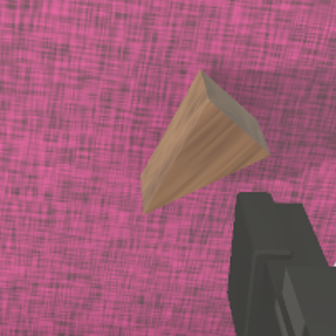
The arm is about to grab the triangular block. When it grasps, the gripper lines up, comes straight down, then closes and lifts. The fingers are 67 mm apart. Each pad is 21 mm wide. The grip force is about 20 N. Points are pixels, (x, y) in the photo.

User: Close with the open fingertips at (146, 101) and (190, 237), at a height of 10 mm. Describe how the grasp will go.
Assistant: It's held firmly, and lifts cleanly.
